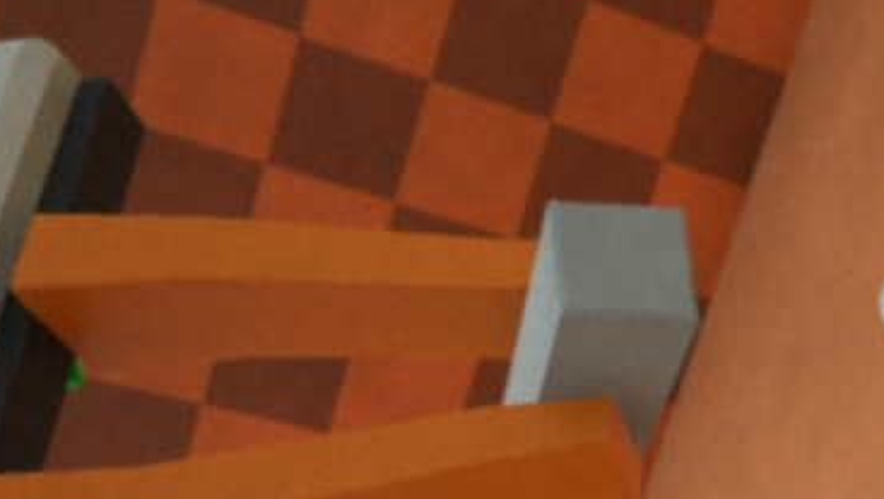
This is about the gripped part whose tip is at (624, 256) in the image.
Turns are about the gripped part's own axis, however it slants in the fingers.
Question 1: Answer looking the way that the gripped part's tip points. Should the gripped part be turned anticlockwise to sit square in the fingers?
Yes
